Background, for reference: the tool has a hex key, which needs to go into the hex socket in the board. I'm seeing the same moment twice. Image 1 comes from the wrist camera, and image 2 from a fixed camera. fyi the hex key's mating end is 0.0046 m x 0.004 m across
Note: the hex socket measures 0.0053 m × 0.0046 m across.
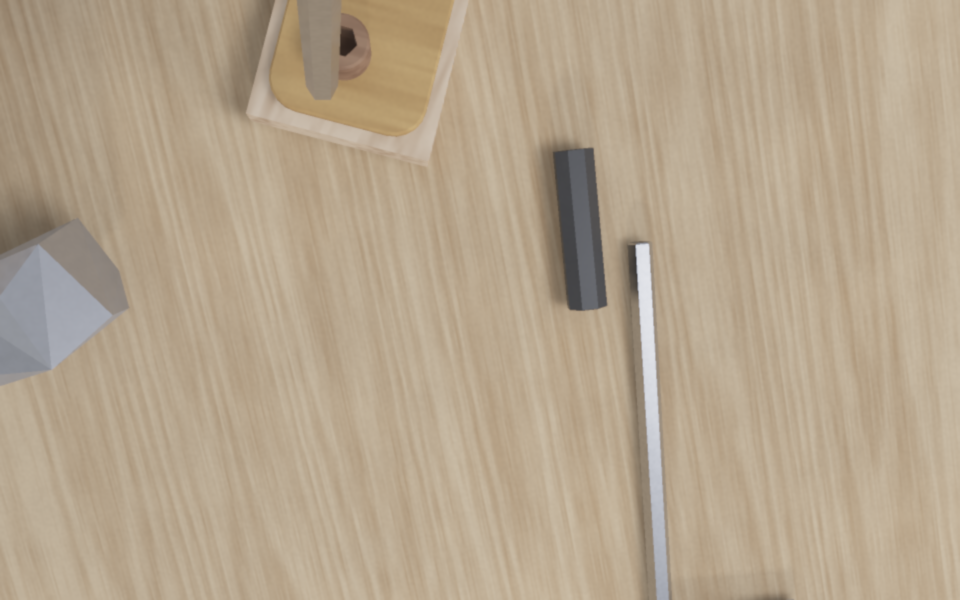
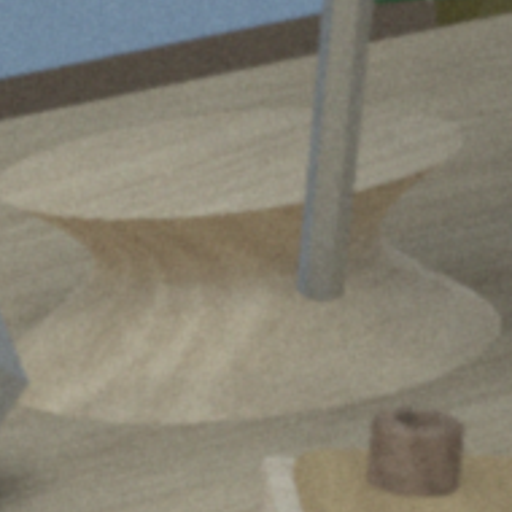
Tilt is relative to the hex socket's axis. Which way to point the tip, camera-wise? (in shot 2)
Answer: Toward the camera.

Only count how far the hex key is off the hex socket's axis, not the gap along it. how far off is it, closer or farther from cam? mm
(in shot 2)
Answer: closer, 2 mm

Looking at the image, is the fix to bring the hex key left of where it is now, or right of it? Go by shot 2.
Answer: The fix is to bring it right.

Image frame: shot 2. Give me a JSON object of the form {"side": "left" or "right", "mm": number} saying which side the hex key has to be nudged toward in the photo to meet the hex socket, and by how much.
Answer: {"side": "right", "mm": 11}

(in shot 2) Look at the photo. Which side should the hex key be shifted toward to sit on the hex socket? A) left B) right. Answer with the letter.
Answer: B

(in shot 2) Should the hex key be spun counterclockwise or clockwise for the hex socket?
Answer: Clockwise

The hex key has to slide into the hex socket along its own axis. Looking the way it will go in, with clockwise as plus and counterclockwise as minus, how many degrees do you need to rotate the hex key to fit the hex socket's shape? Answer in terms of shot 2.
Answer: +17°
